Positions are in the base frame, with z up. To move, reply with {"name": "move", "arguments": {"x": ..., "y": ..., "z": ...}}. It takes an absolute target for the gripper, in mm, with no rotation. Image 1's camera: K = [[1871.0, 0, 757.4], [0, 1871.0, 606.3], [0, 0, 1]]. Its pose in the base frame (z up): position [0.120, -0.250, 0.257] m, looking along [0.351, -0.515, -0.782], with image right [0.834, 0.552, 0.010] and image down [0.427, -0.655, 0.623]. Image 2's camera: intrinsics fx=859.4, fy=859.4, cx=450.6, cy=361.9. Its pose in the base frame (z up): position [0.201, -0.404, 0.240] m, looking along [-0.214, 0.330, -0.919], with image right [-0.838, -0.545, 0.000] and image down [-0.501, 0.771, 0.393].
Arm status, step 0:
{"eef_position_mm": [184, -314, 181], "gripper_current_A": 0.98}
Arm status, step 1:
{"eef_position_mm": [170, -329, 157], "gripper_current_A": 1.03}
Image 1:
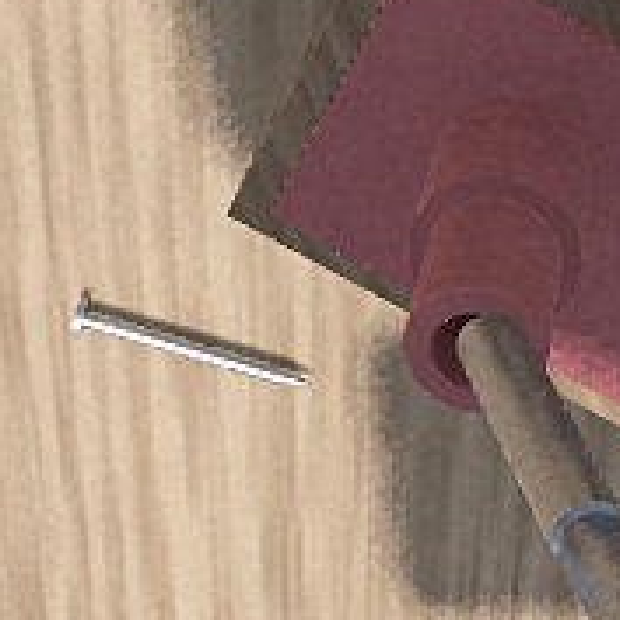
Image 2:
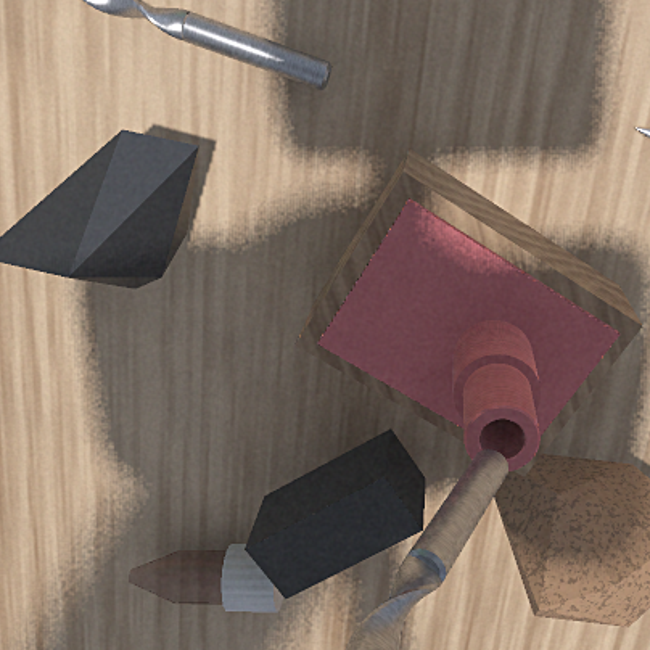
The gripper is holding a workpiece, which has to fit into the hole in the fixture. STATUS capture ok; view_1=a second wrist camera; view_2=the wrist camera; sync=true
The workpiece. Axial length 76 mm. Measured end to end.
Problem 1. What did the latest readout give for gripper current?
1.03 A
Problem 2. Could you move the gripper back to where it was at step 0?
{"name": "move", "arguments": {"x": 184, "y": -314, "z": 181}}
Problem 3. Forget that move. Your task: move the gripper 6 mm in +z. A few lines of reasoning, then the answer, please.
Now at [170, -329, 157]
Move by [0, 0, 6]
x: 170 + 0 = 170
y: -329 + 0 = -329
z: 157 + 6 = 163
Answer: {"name": "move", "arguments": {"x": 170, "y": -329, "z": 163}}
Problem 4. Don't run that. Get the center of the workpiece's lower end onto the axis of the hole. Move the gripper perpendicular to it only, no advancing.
{"name": "move", "arguments": {"x": 170, "y": -333, "z": 157}}
